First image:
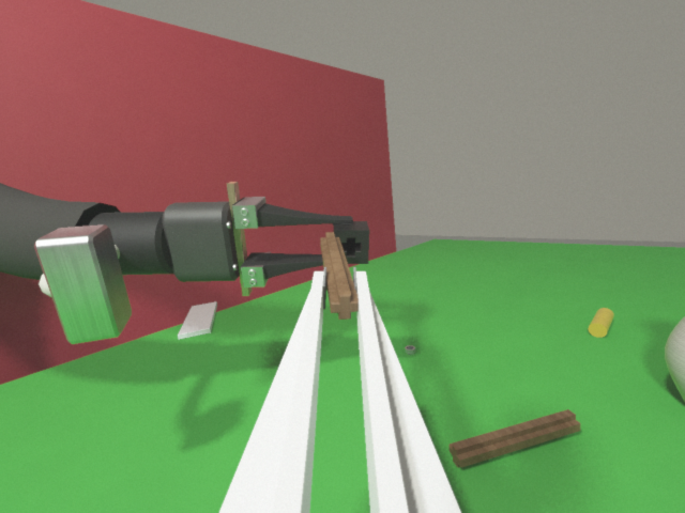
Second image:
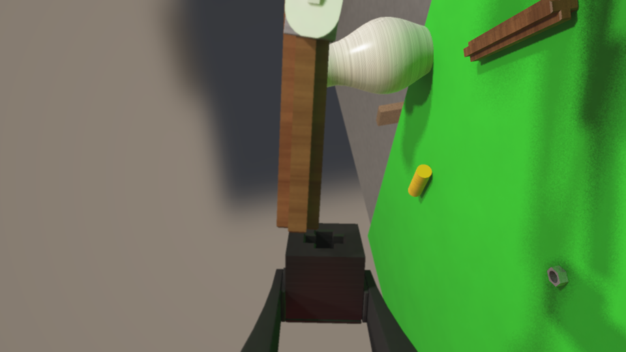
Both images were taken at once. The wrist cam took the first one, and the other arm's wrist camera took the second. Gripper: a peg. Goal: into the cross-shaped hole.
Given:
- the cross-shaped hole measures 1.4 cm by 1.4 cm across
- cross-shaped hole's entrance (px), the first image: (351, 247)
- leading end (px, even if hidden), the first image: (329, 240)
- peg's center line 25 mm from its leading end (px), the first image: (332, 254)
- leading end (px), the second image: (297, 226)
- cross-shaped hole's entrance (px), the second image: (324, 238)
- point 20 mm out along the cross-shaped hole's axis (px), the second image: (326, 186)
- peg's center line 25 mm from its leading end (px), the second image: (301, 148)
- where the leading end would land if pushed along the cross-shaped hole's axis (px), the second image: (297, 259)
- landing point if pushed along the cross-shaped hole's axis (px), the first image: (330, 235)
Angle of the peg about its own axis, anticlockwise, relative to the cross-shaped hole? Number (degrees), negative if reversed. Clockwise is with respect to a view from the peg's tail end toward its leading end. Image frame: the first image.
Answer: 0
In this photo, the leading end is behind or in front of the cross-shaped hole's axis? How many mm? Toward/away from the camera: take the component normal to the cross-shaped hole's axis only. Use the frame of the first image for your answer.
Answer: 9.2 mm in front
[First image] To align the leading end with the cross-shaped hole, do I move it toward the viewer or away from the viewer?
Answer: away
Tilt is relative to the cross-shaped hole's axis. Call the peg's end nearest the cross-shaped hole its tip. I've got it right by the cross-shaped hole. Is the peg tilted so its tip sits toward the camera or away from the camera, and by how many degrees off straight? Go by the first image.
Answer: Tip toward the camera, 2°
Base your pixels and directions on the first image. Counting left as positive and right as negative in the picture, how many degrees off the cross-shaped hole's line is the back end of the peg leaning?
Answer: -6°
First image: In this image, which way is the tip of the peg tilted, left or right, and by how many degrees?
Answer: Left, 6 degrees
